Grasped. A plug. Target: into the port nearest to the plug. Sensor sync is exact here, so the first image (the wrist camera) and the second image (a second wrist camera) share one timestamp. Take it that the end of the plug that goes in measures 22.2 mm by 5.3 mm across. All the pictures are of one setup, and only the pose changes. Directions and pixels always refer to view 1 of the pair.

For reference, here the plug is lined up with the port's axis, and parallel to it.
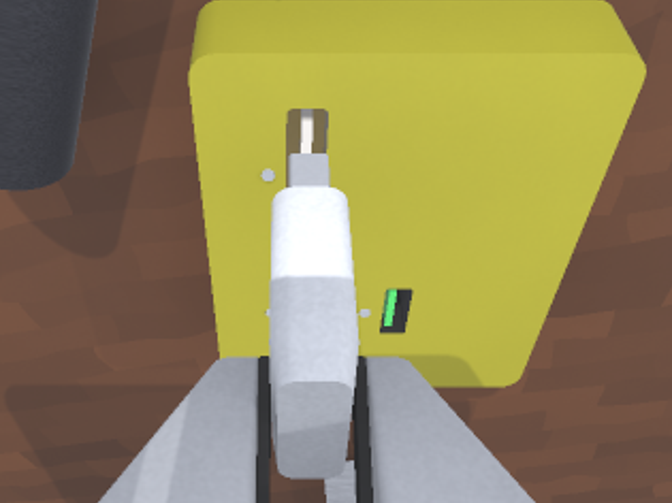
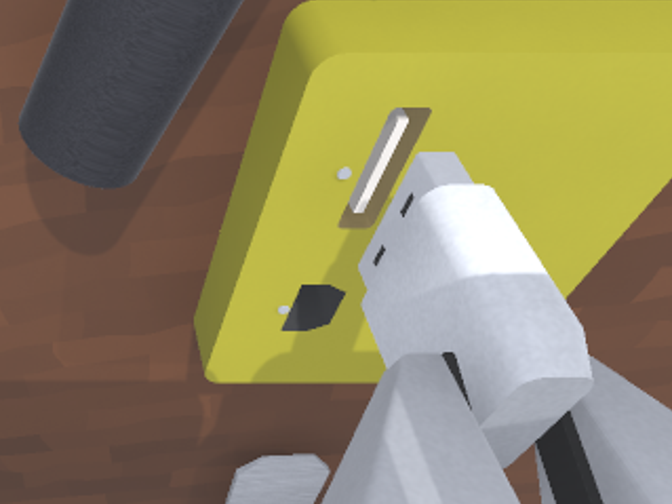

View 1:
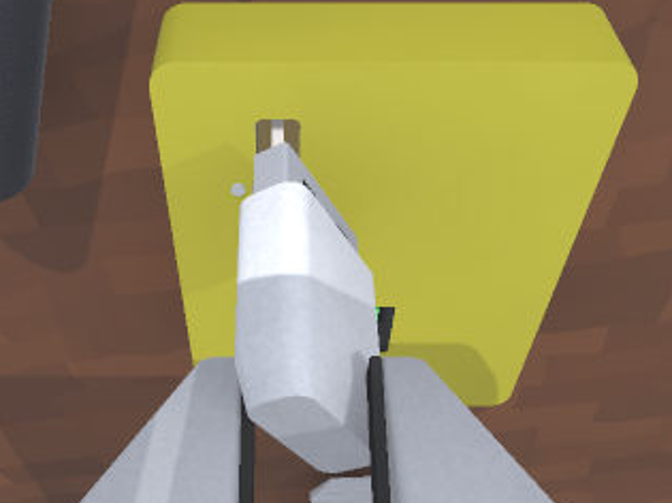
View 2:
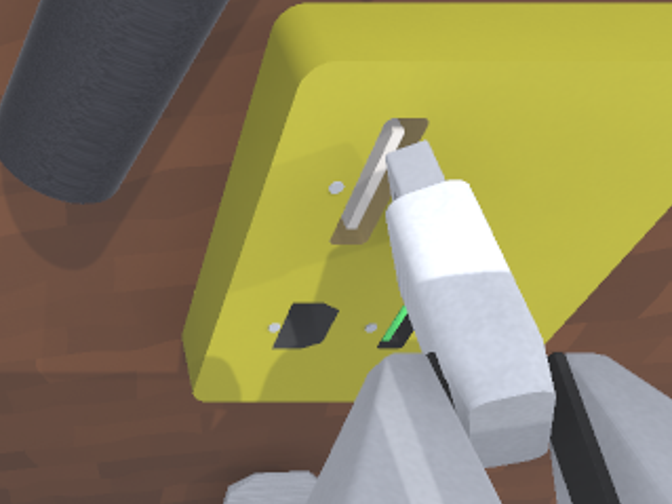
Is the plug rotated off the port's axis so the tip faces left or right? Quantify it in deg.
0 deg
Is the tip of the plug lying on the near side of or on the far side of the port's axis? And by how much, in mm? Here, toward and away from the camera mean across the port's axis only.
0.2 mm to the near side
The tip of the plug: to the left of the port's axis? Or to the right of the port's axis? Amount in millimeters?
4.4 mm right
